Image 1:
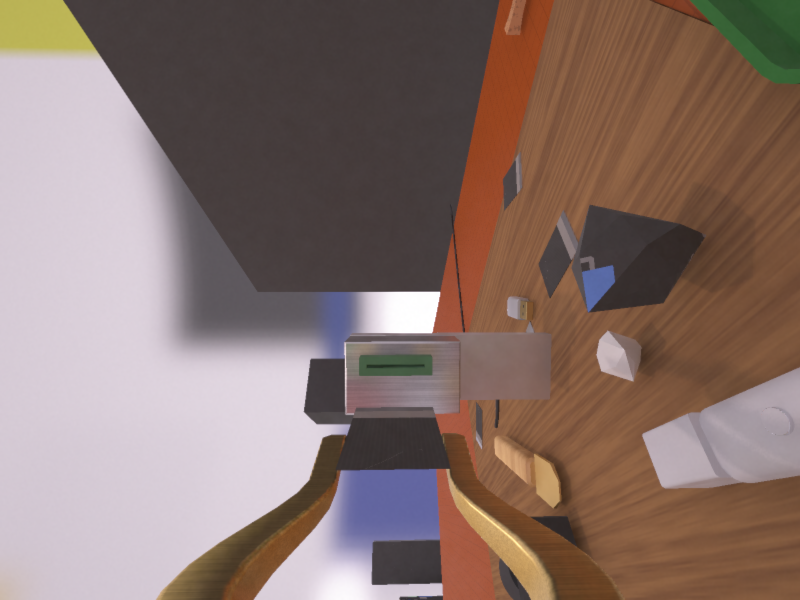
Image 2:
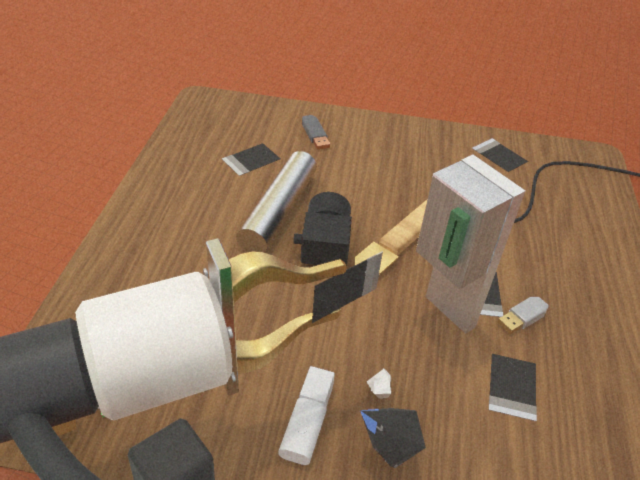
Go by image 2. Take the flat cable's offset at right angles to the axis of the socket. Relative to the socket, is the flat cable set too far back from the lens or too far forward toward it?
Too far back from the lens, 2 mm.

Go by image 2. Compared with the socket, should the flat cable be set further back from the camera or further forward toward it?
Further forward

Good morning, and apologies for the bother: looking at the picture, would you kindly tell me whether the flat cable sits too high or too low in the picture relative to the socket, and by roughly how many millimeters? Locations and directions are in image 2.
Too high, by 4 mm

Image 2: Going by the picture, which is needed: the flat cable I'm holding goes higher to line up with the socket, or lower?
lower
